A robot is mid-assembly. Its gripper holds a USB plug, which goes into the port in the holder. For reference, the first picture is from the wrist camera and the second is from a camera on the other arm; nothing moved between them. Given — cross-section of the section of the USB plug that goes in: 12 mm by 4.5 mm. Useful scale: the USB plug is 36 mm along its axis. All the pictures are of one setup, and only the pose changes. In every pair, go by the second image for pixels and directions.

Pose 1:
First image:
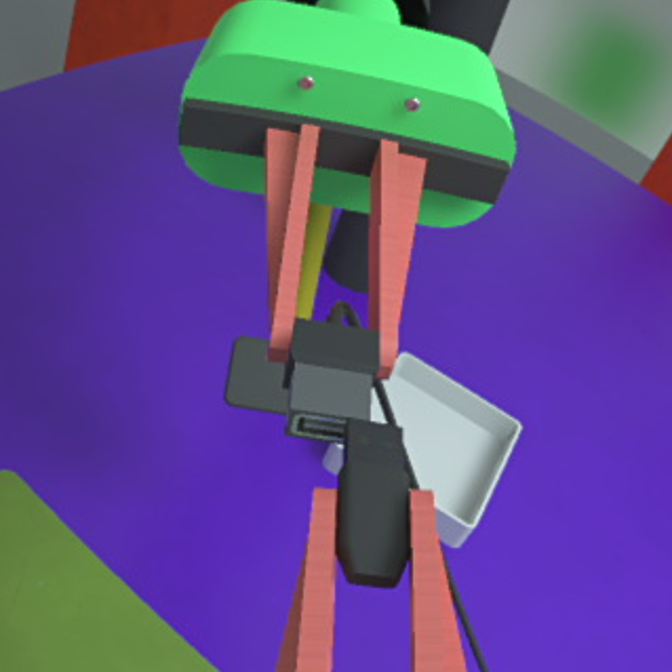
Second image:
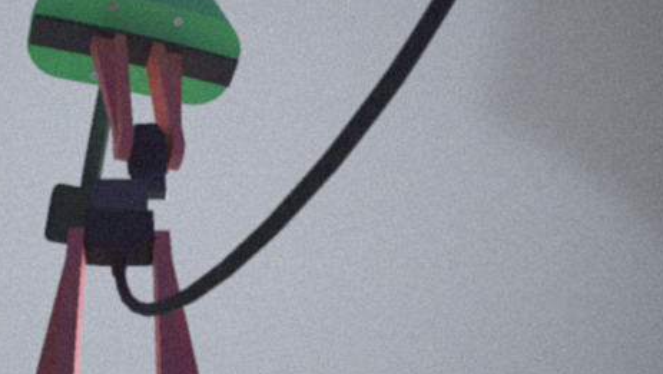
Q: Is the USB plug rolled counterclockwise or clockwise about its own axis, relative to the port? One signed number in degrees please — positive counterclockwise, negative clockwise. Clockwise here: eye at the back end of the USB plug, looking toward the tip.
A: -3
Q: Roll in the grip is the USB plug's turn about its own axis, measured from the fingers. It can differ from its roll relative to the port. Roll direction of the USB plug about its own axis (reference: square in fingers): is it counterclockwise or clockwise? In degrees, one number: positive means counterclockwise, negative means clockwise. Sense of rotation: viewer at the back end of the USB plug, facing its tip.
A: -16
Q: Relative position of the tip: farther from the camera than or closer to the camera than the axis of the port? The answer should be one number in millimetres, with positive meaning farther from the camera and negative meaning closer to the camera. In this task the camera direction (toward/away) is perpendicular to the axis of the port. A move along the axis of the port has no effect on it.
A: +3.5
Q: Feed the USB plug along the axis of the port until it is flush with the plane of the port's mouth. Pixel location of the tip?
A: [148, 196]

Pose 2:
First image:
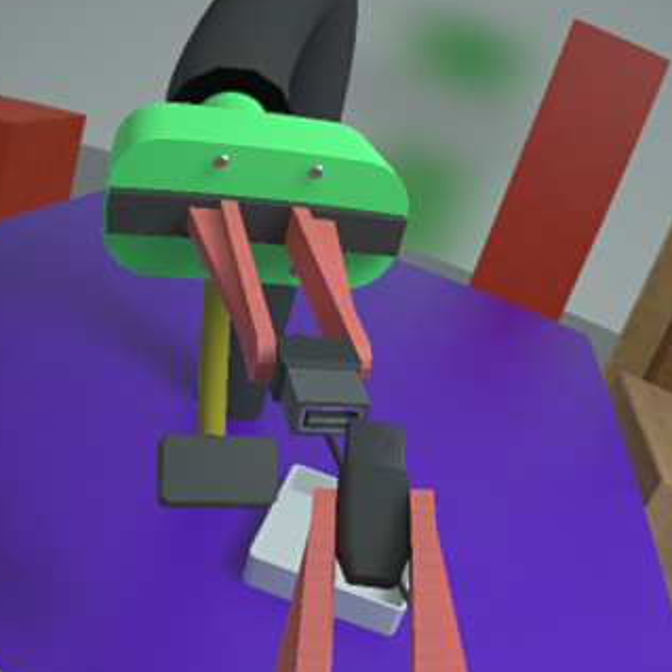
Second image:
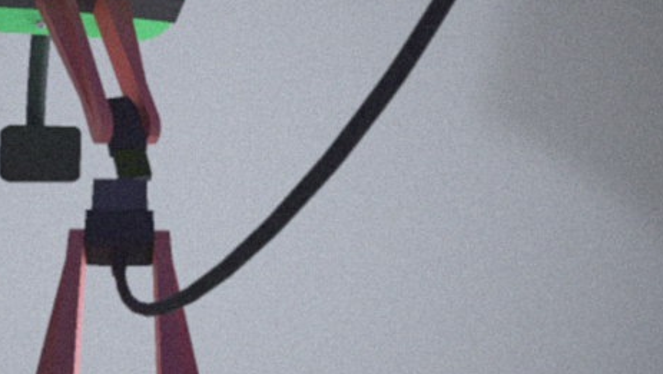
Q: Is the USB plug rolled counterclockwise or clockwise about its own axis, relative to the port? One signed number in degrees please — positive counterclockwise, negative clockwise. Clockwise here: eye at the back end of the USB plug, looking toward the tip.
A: 0
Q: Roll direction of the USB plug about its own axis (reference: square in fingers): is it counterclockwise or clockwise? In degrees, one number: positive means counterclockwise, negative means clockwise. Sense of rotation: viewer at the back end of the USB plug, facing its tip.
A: -16
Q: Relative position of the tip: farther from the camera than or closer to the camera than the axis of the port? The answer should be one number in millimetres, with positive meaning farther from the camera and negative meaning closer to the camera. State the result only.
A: +7.3
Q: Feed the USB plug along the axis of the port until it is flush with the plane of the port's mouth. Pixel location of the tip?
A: [136, 204]

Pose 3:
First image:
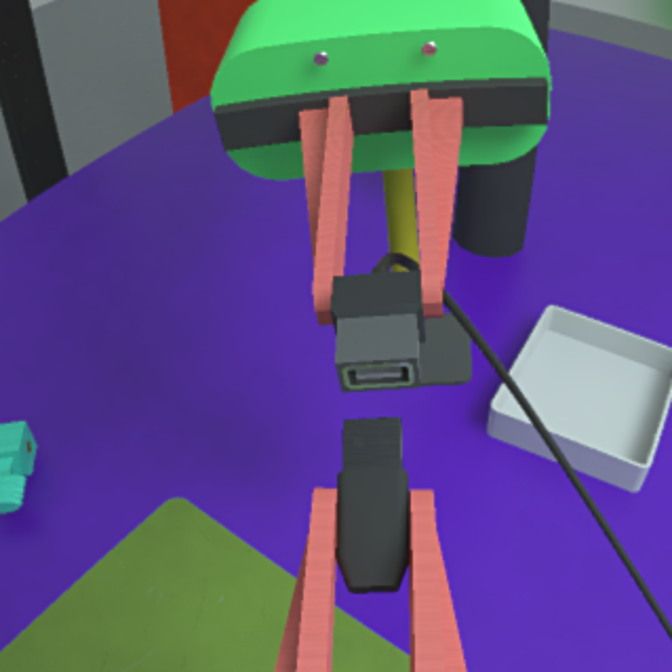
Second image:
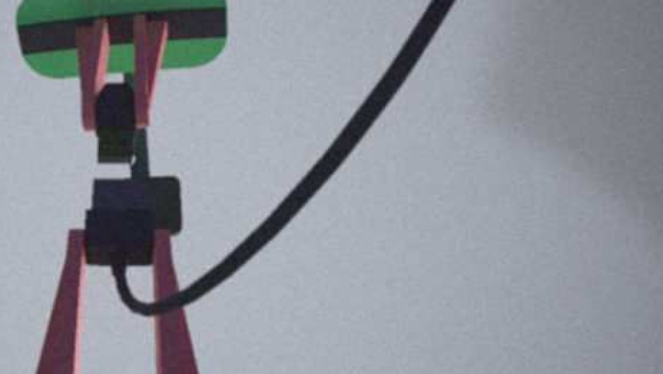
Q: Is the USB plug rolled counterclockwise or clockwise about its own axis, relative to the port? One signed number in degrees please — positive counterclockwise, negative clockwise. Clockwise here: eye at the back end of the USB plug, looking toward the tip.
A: -1
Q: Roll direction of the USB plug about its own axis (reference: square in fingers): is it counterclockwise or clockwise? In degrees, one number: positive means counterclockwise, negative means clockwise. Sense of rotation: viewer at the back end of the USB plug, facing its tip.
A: +6
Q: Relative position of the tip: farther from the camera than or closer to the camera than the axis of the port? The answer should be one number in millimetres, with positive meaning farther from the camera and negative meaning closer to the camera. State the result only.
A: -4.9
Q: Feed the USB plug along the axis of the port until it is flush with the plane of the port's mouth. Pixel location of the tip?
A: [114, 178]

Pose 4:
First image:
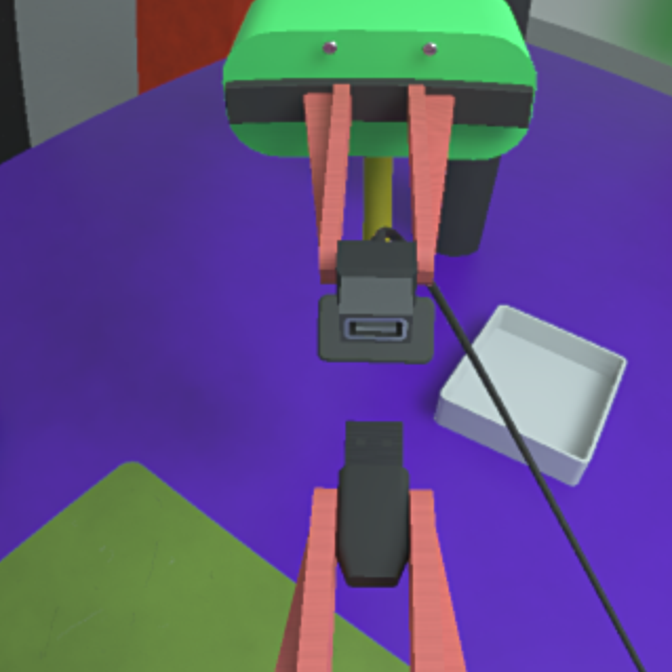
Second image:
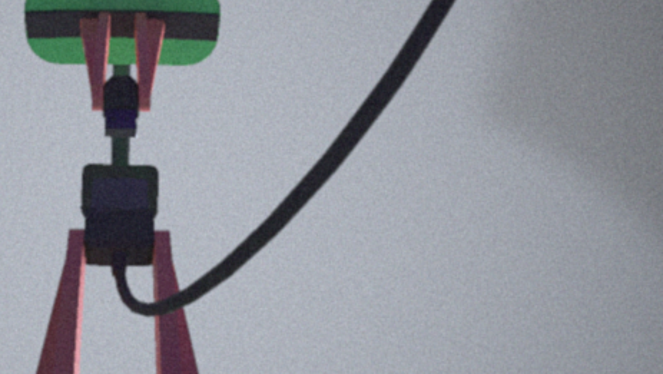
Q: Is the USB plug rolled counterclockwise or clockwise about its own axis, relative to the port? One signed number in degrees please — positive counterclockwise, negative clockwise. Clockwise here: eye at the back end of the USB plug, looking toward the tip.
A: 0
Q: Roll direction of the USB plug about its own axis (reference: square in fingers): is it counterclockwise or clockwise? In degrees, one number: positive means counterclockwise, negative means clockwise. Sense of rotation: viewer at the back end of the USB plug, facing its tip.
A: 0
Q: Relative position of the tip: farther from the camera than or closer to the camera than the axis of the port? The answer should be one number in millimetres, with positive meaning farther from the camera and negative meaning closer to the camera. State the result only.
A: 0.0
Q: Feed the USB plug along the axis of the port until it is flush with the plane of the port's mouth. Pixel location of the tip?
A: [119, 189]

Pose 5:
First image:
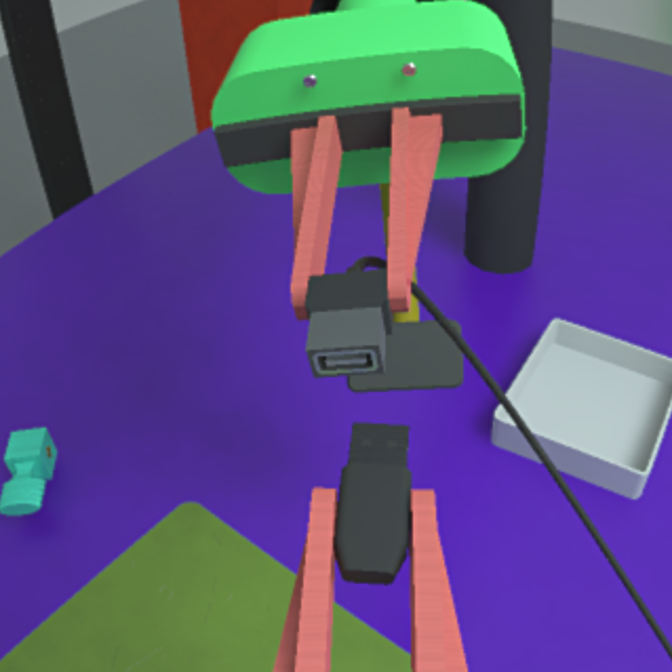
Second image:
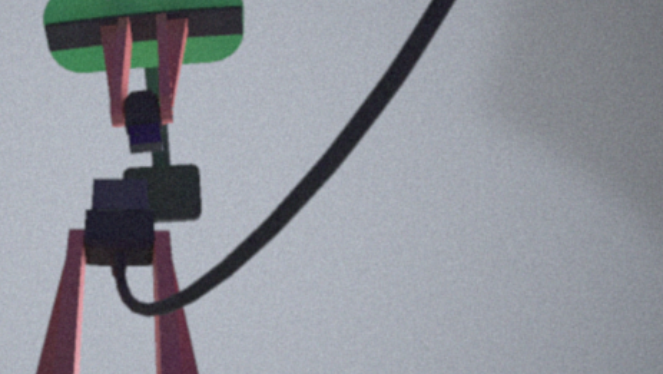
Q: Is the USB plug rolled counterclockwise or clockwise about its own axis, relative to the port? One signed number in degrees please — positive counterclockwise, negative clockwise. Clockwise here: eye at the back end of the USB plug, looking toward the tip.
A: -8
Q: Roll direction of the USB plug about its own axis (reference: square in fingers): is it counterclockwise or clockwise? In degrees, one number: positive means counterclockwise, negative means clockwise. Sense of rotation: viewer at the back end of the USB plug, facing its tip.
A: 0
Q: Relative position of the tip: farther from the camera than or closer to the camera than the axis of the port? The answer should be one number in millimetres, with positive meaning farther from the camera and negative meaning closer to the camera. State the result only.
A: +1.1
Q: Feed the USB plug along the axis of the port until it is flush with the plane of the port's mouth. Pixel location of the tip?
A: [148, 191]

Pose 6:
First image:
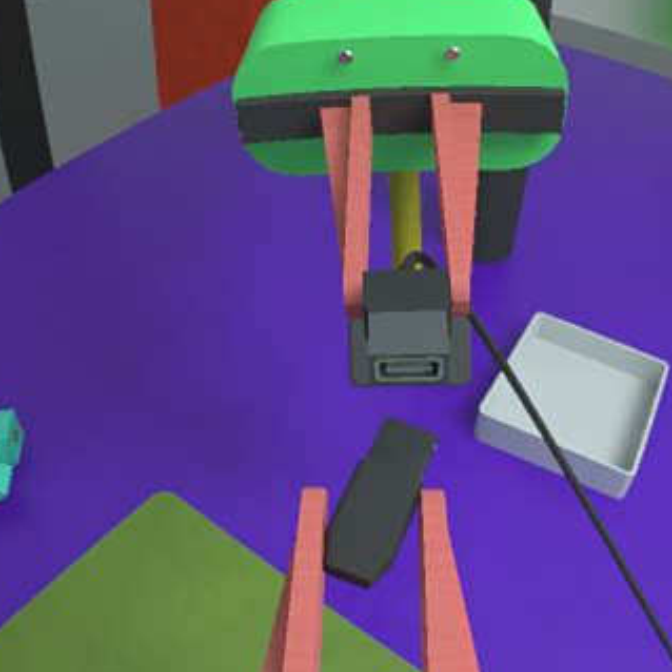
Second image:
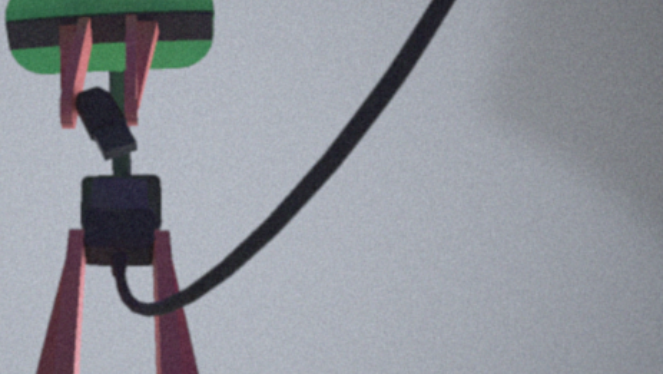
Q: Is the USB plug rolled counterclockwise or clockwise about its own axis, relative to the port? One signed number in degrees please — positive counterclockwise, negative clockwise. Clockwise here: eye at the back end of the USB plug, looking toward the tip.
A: -8
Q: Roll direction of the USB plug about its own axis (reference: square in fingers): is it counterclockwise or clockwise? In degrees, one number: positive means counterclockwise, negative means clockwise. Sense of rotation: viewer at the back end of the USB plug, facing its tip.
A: -3
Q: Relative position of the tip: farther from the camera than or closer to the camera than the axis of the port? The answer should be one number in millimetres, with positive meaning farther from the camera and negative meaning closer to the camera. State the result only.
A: -5.7
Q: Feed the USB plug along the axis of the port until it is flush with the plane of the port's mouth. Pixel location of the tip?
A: [120, 176]
